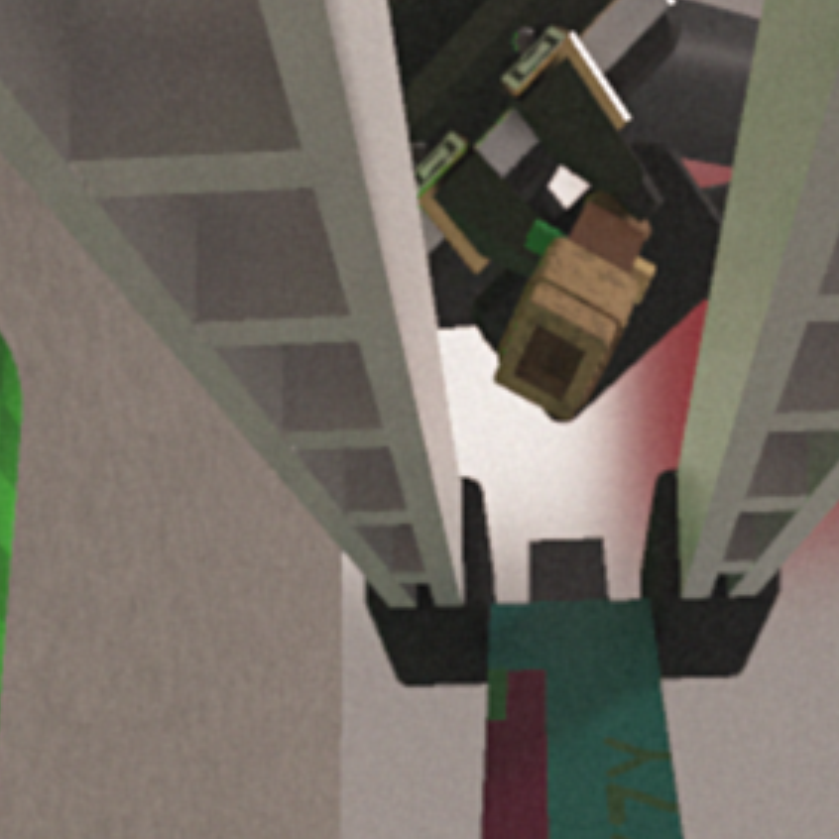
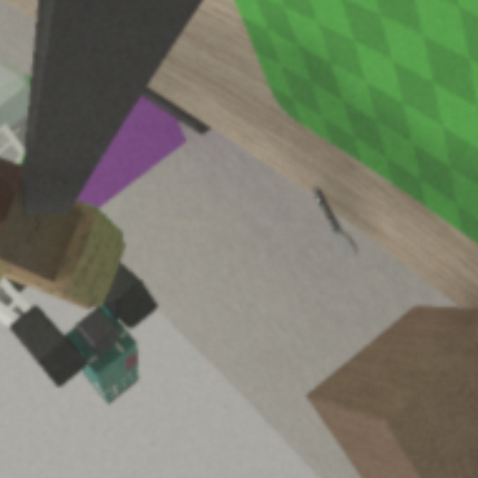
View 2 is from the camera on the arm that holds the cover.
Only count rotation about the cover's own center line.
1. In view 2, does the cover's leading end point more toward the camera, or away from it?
away
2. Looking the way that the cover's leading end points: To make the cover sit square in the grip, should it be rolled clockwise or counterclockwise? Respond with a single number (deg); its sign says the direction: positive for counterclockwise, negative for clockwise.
23
